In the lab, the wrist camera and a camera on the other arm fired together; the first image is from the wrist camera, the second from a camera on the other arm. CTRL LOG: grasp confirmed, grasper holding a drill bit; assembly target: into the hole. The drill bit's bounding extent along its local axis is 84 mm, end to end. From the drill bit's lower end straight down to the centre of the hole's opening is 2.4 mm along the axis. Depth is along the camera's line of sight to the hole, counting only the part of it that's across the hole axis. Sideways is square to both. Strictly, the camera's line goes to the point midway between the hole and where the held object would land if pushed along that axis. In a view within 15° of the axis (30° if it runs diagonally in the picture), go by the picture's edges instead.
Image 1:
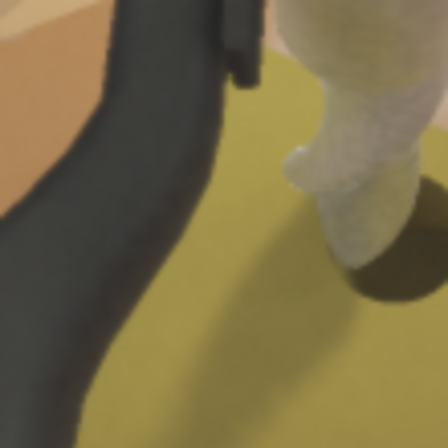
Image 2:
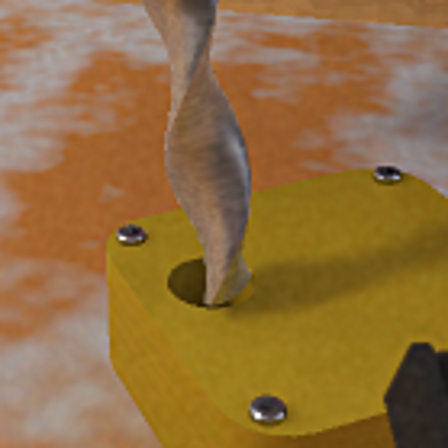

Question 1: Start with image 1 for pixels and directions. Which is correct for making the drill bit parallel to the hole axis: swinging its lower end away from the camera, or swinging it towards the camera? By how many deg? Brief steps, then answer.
Lower end at (347, 209)
30 mm back along its center line: (359, 102)
If it were straight, that would be at (271, 98)
The difference has a component of 44.8 px towards the camera
At about 12.07 px/mm, that's 44.8 / 12.07 = 3.7 mm
Its top leans asin(3.7 / 30) = 7° that way, so its lower end points away from the camera
Answer: 7 degrees towards

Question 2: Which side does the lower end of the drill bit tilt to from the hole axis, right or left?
left

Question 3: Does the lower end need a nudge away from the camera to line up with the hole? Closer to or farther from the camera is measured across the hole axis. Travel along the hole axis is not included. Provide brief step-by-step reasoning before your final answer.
Image 1: lower end at (347, 209), hole at (396, 236)
Image 2: lower end at (227, 286), hole at (211, 282)
Let g be the gap along the axis, d the offset away from image 1's camera, and s the offset to the right in image 1
s ≈ -2.6 mm
In image 1 it looks 4.7 mm out along the axis: 0.3 g + 0.95 d + 0.03 s = 4.7
In image 2 it looks -0.5 mm out along the axis: 0.82 g - 0.58 d + 0.02 s = -0.5
Solving: g = 2.5 mm, d = 4.3 mm
Answer: no

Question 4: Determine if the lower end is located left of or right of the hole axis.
left
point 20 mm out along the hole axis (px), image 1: (359, 175)
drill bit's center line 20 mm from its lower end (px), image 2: (207, 165)
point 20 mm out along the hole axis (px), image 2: (214, 171)
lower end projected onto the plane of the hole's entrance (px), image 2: (227, 299)
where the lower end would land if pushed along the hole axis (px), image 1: (352, 216)
